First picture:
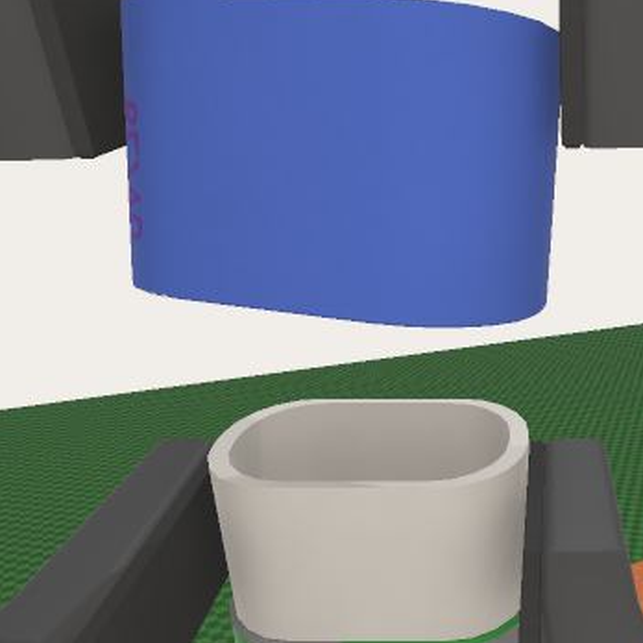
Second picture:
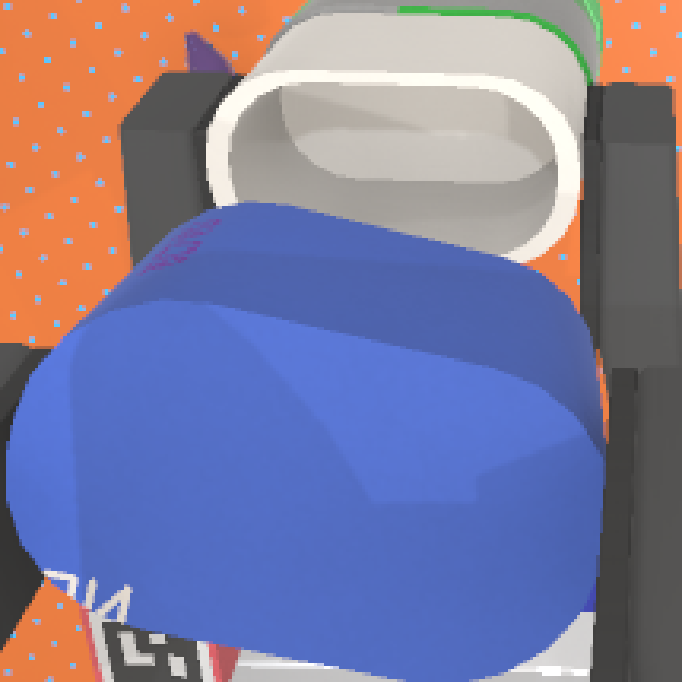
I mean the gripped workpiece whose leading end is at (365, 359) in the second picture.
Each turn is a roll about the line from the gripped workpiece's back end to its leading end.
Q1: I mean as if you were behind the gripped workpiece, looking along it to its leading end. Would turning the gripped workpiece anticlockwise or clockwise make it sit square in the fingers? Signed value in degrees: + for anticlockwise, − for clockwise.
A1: +14
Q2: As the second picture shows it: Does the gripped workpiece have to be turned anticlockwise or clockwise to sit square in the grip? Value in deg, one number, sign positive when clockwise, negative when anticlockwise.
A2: -14
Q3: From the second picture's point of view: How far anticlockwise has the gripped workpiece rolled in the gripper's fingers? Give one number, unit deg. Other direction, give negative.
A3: -14
